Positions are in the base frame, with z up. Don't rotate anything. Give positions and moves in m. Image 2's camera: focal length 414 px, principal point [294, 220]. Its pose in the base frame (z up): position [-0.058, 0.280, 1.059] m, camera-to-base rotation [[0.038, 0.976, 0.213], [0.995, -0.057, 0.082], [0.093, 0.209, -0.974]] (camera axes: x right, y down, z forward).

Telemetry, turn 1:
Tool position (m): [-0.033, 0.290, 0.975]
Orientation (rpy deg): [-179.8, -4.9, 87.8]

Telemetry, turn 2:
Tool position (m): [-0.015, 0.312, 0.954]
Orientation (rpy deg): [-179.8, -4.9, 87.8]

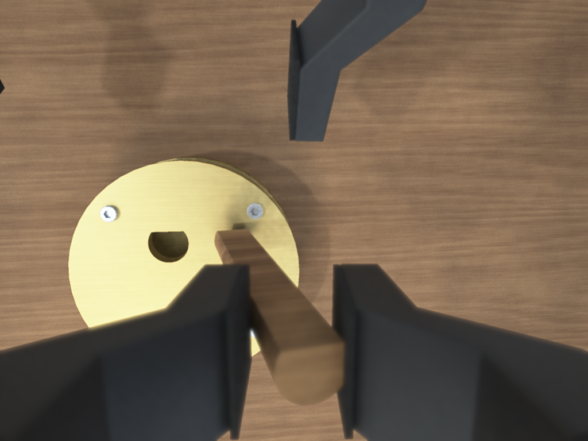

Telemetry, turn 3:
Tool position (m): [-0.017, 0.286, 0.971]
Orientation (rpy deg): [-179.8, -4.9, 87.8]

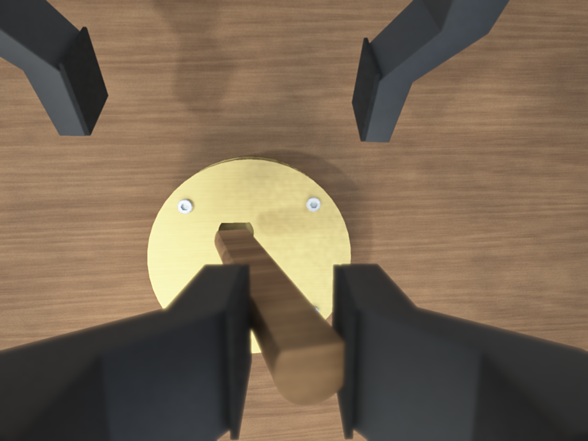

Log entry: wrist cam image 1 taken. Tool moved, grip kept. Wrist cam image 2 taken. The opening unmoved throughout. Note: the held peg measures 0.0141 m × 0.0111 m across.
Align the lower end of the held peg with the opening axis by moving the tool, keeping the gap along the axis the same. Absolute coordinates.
[-0.013, 0.286, 0.971]

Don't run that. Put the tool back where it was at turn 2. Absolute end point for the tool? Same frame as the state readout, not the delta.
[-0.015, 0.312, 0.954]
